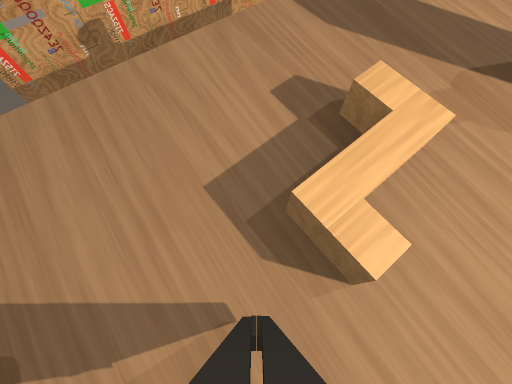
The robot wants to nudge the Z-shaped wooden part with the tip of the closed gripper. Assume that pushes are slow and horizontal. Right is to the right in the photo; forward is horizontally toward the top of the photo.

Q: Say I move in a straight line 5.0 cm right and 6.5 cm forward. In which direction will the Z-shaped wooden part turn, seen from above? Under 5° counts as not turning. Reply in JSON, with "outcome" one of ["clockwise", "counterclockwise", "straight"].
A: {"outcome": "straight"}

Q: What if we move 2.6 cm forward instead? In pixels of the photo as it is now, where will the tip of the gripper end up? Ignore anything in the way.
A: (256, 268)
